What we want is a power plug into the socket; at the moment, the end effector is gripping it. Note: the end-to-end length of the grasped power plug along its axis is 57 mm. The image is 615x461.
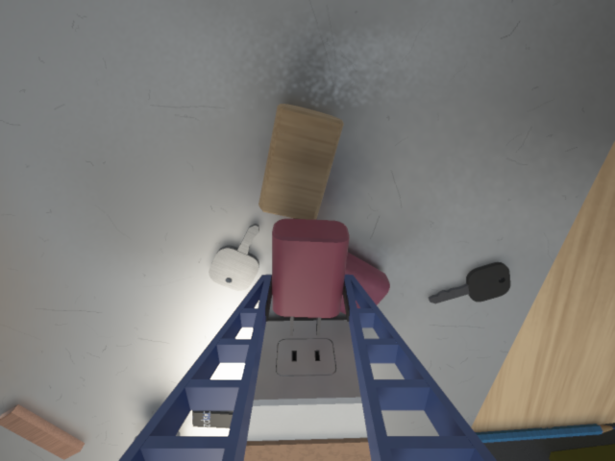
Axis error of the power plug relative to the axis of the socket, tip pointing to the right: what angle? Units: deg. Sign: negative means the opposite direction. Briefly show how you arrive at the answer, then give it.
Tip at (304, 331)
50 mm back along its center line: (309, 243)
If it were straight, that would be at (305, 241)
The difference has a component of 4.3 px to the right
At about 2.4 px/mm, that's 4.3 / 2.4 = 1.8 mm
Its rear end leans asin(1.8 / 50) = 2° that way, so its tip points to the left
Answer: -2

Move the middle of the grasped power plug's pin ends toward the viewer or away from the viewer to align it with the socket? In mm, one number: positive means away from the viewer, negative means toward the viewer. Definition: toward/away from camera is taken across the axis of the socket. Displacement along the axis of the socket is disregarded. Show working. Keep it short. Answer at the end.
Tip at (304, 331), socket at (305, 355)
Gap along the axis ≈ 25.7 mm
Pushed straight in, it lands at (304, 369)
Its miss has a component of 13.1 px toward the viewer
Scale that way ≈ 1.52 px/mm
Offset = 13.1 / 1.52 = 8.6 mm
Answer: 8.6
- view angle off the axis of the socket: 42°
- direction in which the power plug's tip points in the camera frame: [-0.05, 0.89, 0.46]
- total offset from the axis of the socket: 8.7 mm
